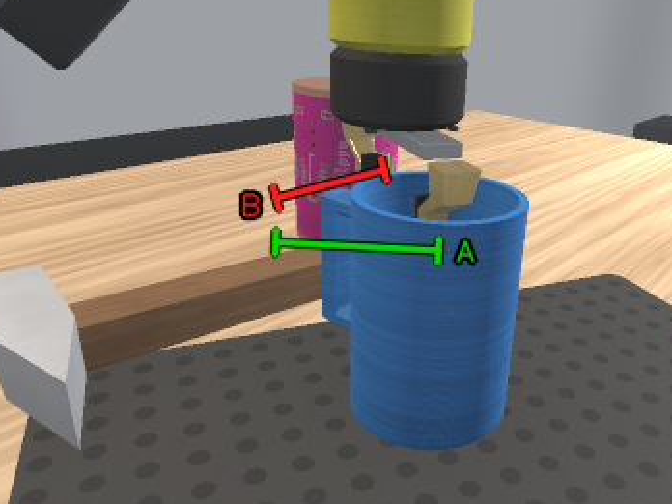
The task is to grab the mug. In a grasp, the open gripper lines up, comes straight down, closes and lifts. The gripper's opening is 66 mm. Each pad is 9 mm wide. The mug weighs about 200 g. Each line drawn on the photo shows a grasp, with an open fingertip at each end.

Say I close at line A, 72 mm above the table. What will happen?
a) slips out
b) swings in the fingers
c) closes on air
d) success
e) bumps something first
d
